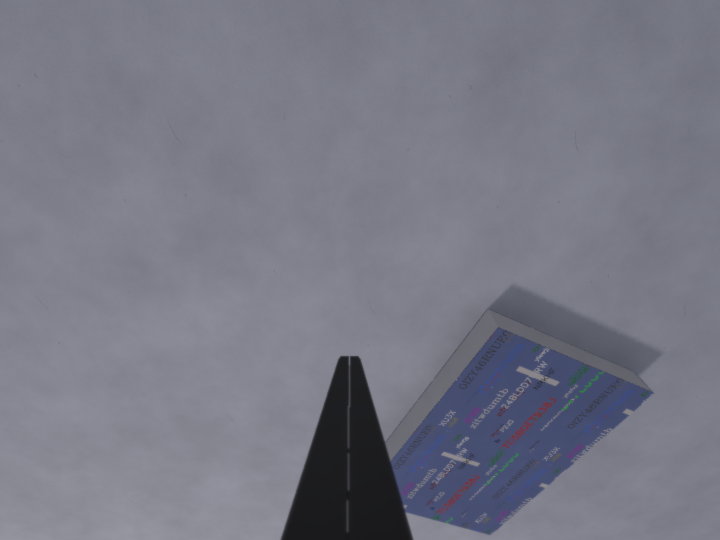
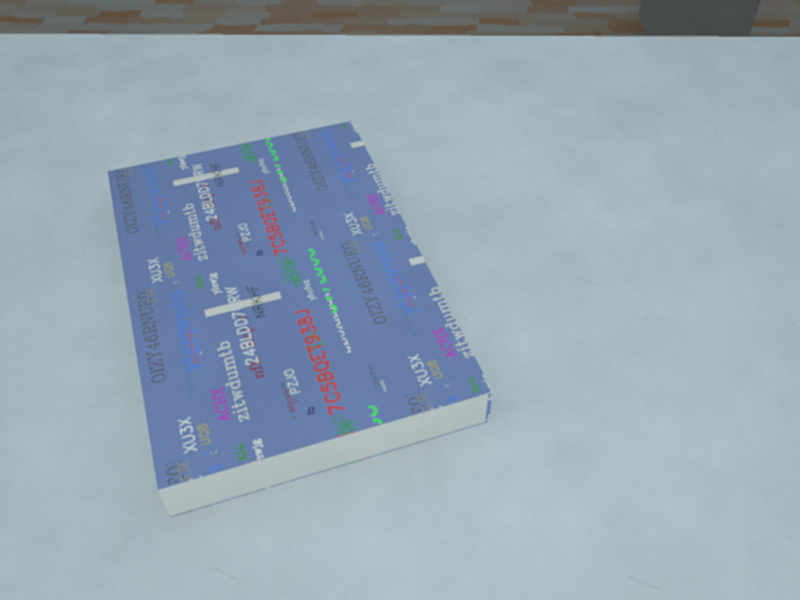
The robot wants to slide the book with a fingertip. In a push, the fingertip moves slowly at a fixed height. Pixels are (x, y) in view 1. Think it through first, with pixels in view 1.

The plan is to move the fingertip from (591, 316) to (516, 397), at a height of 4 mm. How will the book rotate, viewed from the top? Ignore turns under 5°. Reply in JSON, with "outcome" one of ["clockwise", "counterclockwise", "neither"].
Center of mass: (489, 439)
Looking along the push, its line passes 2 mm right of the center of mass.
That leaves almost no lever to turn it.
Answer: {"outcome": "neither"}
